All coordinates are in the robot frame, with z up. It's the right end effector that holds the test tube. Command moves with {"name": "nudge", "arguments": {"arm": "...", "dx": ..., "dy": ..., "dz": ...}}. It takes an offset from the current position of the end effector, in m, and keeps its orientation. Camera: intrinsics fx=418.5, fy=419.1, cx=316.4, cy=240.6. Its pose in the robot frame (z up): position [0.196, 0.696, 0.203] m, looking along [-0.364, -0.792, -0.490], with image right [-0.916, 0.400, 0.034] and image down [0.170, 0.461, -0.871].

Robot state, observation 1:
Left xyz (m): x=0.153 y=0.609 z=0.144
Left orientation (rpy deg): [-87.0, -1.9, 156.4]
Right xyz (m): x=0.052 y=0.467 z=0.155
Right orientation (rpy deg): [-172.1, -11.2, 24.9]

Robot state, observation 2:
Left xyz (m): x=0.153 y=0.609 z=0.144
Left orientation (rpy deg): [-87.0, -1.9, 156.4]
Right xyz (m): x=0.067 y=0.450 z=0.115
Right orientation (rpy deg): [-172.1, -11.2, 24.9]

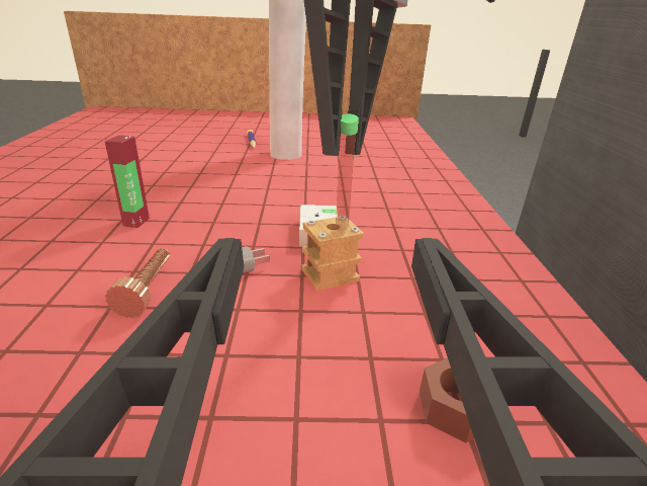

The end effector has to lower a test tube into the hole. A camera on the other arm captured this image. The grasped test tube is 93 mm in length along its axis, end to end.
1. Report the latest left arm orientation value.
[-87.0, -1.9, 156.4]
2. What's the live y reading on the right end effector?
0.450 m
